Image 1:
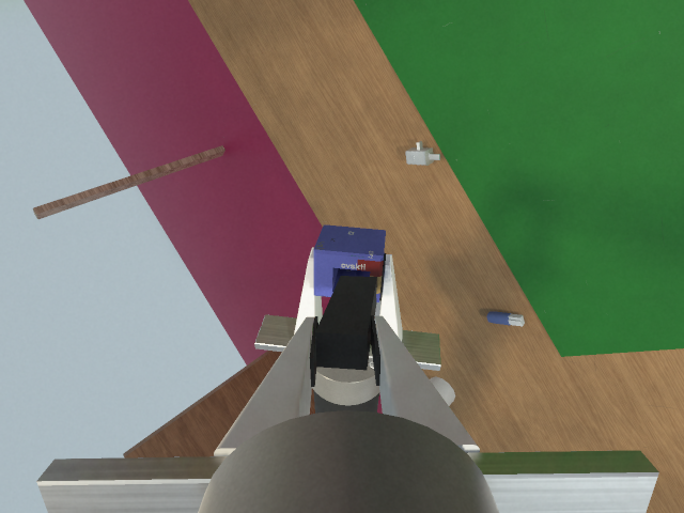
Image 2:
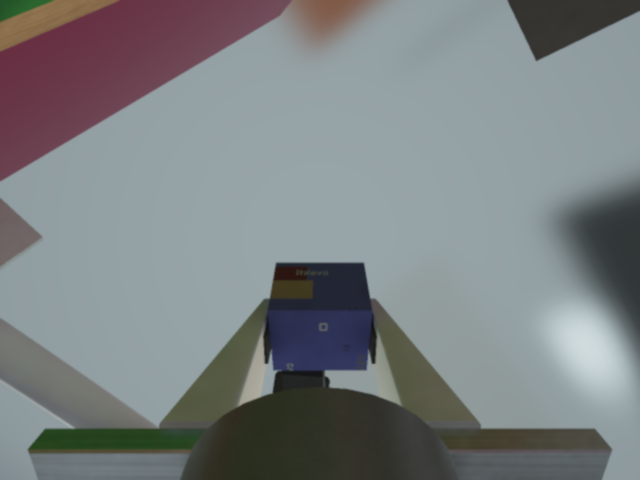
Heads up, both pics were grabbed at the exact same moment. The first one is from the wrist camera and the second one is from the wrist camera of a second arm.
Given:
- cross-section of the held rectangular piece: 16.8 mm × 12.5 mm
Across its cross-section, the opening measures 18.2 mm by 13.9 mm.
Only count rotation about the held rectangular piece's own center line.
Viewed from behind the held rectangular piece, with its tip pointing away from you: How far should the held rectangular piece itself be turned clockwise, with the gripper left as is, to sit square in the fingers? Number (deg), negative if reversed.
-1

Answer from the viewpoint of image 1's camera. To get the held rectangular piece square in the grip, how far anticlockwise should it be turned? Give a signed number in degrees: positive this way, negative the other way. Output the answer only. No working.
1

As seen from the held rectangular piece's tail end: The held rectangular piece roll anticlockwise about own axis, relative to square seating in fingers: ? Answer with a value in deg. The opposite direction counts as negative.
-1
